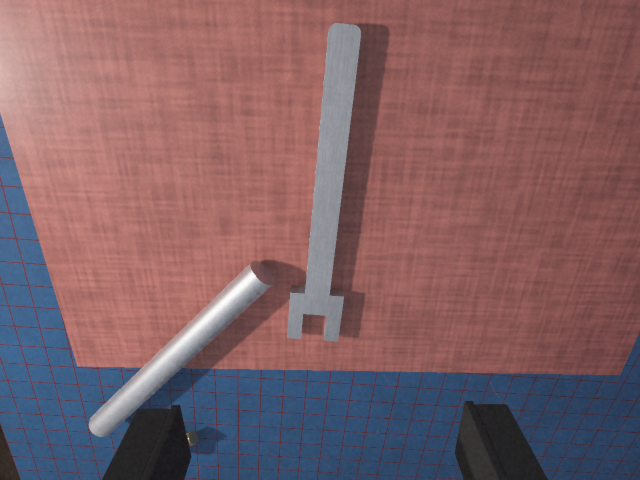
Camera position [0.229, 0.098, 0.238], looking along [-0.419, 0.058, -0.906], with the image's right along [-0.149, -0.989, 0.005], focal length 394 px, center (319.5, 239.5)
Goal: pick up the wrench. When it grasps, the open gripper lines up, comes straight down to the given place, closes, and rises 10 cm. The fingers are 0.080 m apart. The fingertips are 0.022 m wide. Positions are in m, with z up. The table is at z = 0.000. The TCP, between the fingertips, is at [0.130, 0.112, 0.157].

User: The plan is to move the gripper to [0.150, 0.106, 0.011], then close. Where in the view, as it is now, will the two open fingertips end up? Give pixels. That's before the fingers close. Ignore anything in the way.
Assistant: [259, 200] and [390, 198]

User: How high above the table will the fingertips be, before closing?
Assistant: 0.011 m

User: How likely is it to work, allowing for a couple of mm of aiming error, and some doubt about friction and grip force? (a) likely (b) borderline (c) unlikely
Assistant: b

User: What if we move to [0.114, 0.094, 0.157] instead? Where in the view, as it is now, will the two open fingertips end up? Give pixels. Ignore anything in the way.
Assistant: [258, 461] and [517, 457]

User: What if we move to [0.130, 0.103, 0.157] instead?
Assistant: [215, 427] and [489, 423]
